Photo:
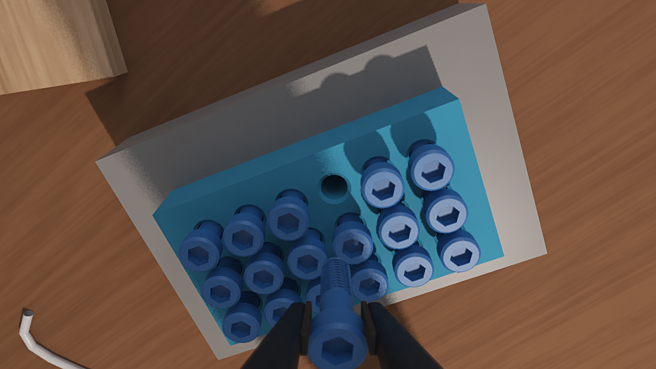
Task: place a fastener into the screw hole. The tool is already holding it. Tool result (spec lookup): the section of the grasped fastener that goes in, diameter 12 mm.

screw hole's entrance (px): x=334, y=188
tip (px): x=335, y=269
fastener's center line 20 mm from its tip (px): x=336, y=297
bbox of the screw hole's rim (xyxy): [320, 175, 347, 200]
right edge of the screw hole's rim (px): x=347, y=187
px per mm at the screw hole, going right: 2.1
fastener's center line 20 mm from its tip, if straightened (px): x=336, y=300
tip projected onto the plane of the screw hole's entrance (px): x=333, y=220

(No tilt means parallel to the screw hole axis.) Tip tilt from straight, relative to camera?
3° away from the camera.

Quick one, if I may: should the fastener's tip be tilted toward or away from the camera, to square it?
Toward

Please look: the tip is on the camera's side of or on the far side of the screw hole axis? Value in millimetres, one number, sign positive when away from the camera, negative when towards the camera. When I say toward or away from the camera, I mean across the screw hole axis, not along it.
16.7

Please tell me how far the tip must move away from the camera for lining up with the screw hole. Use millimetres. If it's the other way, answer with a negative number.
-16.7
